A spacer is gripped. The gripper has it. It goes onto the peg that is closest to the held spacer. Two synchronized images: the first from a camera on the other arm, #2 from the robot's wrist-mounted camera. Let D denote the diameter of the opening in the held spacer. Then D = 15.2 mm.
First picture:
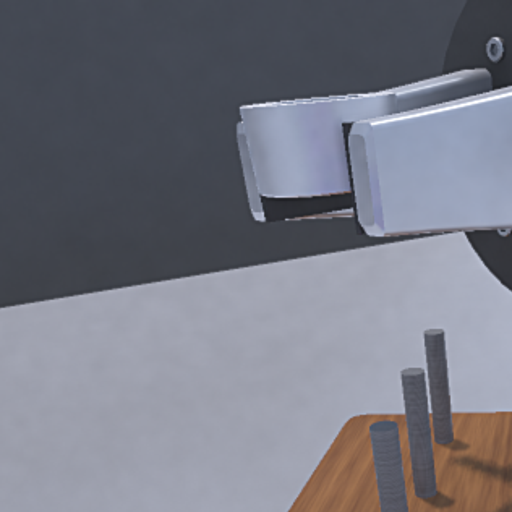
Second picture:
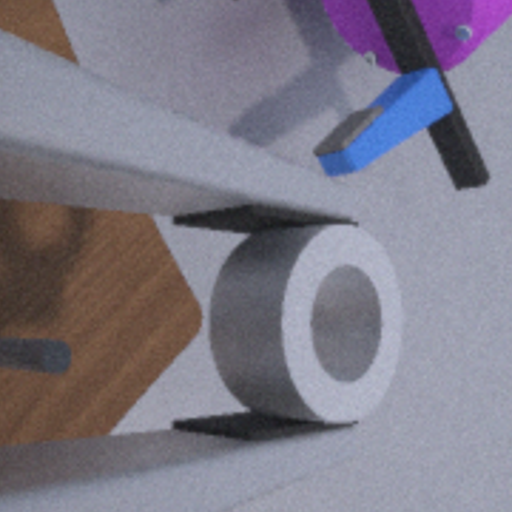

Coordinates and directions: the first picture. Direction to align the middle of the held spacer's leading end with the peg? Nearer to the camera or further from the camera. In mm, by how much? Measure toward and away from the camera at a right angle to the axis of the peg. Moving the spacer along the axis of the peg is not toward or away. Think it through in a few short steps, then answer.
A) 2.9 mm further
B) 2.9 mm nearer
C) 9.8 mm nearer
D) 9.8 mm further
The first picture: leading end at [334, 184], peg at [383, 426]
The second picture: leading end at [274, 322], peg at [57, 356]
Let g be the gap along the axis, d the offset away from the first picture's camera, and s the offset to the right in the first picture
s ≈ -3.0 mm
In the first picture it looks 42.5 mm out along the axis: 0.93 g + 0.38 d = 42.5
In the second picture it looks -6.8 mm across the axis (down is positive): 0.85 d - 0.52 s = -6.8
Solving: g = 49.7 mm, d = -9.8 mm
So: D
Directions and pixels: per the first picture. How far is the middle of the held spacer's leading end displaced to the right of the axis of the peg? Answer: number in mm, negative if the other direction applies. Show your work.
Leading end at [334, 184], peg at [383, 426]
Gap along the axis ≈ 49.9 mm
Pushed straight on, it lands at [371, 446]
Its miss has a component of 14.6 px to the left
Scale that way ≈ 4.87 px/mm
Offset = 14.6 / 4.87 = 3.0 mm
So: -3.0
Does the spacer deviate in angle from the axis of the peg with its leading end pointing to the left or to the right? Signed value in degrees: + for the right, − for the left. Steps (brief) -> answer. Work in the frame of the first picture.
Leading end at [334, 184]
10 mm back along its center line: [323, 121]
If it were straight, that would be at [325, 121]
The difference has a component of 2.5 px to the left
At about 6.08 px/mm, that's 2.5 / 6.08 = 0.4 mm
Its back end leans asin(0.4 / 10) = 2° that way, so its leading end points to the right
So: 2
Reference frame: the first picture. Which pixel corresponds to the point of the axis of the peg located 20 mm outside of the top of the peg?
[371, 335]
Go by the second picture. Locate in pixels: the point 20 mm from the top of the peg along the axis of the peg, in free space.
[113, 361]
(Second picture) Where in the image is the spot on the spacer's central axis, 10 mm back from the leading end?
[328, 323]
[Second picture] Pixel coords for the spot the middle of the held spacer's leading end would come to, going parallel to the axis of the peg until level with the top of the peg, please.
[94, 322]
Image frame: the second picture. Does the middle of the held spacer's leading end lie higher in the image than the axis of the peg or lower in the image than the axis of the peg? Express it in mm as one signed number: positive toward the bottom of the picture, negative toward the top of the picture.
-6.4
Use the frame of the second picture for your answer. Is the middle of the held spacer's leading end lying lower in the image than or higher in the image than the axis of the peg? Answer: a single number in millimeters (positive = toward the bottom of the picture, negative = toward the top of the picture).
-6.4
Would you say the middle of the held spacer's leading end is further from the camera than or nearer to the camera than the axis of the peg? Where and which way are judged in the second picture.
further
